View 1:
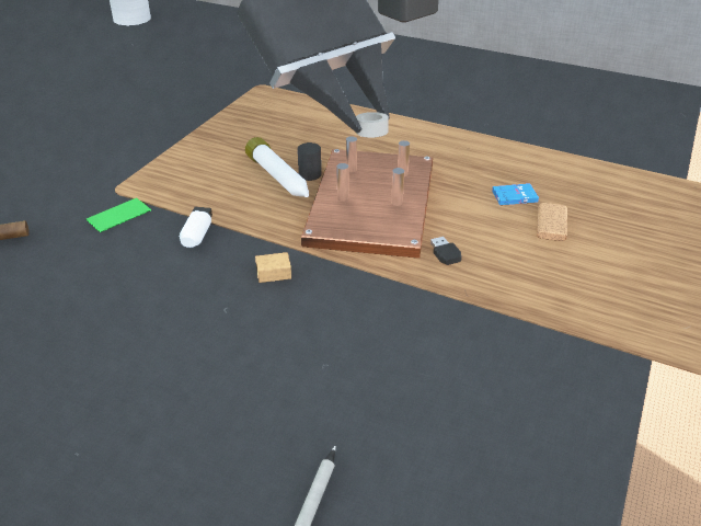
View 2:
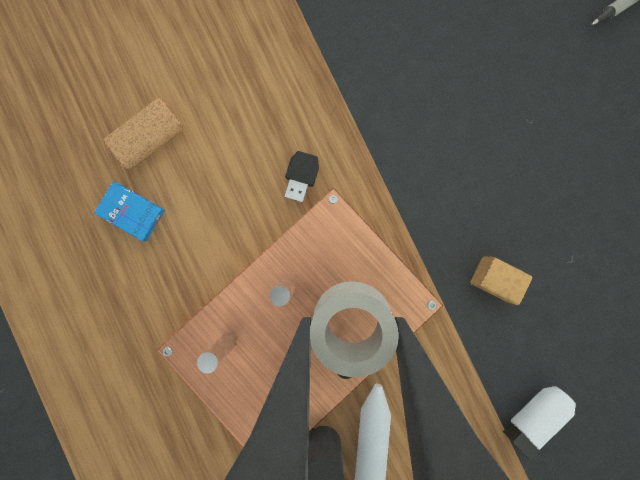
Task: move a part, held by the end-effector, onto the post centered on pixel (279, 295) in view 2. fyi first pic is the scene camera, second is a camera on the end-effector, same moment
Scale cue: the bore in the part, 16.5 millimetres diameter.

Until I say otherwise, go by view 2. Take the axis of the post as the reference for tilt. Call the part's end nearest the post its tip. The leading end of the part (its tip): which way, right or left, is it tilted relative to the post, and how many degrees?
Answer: Right, 4.3°
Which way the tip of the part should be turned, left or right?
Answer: It should be turned to the left.
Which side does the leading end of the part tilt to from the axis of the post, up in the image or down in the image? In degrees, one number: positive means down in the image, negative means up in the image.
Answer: -8.2
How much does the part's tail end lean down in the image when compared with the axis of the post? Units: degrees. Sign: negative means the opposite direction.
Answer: 8.2
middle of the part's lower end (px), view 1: [372, 132]
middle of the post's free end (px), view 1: [398, 170]
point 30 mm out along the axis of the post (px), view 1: [400, 139]
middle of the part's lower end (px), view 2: [352, 318]
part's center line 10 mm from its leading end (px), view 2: [353, 332]
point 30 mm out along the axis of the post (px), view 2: [268, 309]
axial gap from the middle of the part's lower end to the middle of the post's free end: 47 mm
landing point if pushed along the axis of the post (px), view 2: [342, 294]
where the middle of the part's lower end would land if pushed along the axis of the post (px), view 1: [370, 183]
